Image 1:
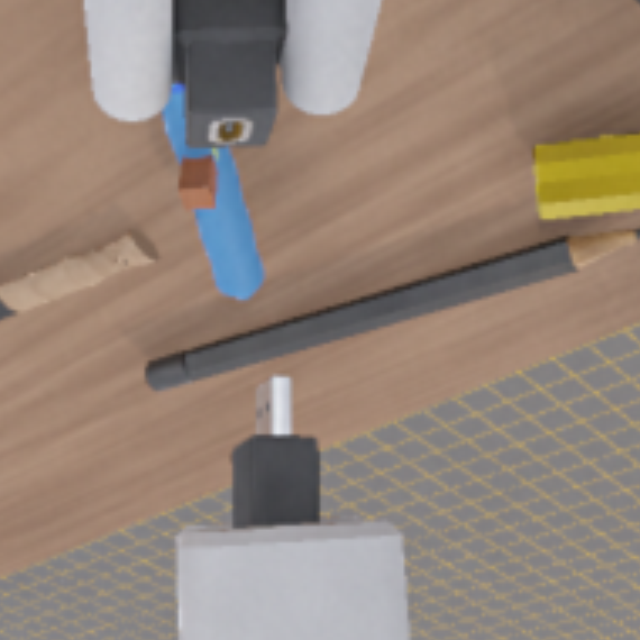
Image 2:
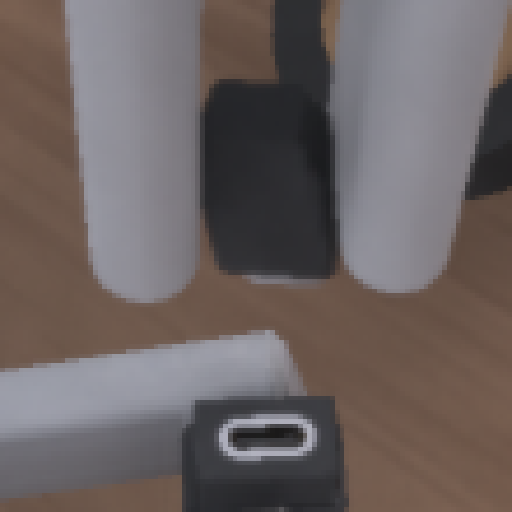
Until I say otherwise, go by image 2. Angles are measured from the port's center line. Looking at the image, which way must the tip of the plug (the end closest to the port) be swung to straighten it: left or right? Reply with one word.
left
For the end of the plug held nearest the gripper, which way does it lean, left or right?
left
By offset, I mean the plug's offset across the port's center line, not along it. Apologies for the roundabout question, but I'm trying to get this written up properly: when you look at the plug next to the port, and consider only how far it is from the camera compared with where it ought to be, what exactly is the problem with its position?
It's too far from the camera
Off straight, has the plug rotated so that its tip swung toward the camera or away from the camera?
Away from the camera
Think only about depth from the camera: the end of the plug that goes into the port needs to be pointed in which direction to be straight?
Toward the camera
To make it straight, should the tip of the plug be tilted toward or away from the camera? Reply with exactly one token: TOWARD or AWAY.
TOWARD
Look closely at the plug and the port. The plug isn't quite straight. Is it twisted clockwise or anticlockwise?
clockwise
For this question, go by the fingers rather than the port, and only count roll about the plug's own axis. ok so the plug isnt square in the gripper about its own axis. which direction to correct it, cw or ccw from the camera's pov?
ccw
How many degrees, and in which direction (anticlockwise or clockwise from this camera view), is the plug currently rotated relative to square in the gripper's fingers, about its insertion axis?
10°, clockwise
